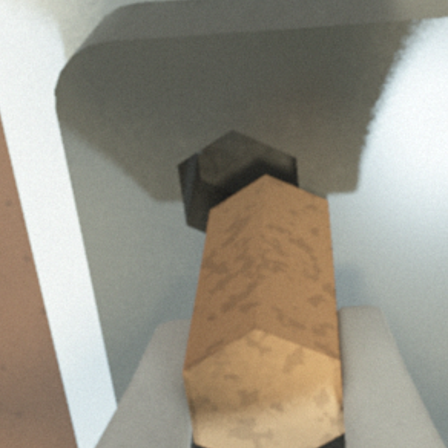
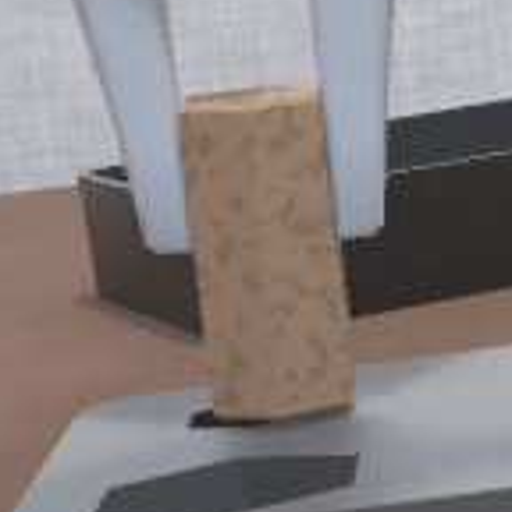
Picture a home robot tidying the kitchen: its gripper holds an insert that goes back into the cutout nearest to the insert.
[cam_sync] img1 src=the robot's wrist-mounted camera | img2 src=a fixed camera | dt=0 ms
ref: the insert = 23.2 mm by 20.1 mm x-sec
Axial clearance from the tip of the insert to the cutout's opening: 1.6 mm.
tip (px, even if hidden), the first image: [272, 232]
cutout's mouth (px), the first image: [240, 192]
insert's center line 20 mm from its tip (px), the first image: [270, 296]
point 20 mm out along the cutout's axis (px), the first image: [227, 250]
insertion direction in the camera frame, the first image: [0.03, -0.42, 0.91]
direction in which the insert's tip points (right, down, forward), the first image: [-0.02, -0.43, 0.90]
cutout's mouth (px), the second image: [258, 411]
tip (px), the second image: [286, 406]
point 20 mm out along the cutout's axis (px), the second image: [236, 281]
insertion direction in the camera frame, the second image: [0.12, 0.97, 0.23]
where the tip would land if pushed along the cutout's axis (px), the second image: [288, 416]
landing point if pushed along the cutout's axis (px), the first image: [273, 228]
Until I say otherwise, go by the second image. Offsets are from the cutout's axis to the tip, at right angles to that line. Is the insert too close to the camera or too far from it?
Too close
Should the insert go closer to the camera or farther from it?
Farther
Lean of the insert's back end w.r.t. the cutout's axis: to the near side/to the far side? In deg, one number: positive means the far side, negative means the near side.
-1.0
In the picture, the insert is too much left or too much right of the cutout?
Too much right
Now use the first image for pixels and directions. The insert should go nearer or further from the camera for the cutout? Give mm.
Nearer, 5.9 mm.
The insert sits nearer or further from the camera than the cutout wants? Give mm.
Further, 5.9 mm.
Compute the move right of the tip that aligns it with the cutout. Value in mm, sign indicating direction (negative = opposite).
-6.7
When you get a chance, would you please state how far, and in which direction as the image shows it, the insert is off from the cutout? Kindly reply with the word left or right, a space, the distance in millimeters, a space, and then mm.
right 6.7 mm
